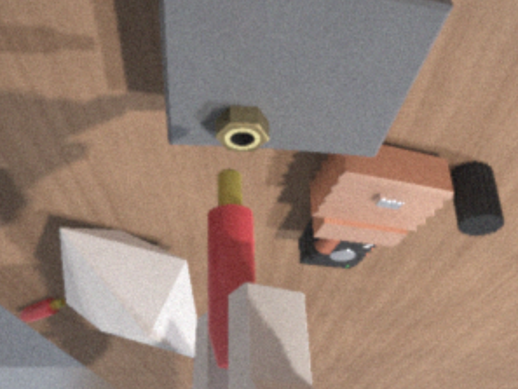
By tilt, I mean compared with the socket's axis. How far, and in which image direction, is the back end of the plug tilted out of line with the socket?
2° to the right

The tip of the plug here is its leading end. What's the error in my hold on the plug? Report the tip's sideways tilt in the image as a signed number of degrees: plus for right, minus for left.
-2°

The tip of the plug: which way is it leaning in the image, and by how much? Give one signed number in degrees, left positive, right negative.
2°

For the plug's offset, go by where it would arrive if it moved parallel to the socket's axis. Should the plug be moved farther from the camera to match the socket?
Yes

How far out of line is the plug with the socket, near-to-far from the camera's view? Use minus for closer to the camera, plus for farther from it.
-1.4 mm

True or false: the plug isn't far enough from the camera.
True

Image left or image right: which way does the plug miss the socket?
Image left
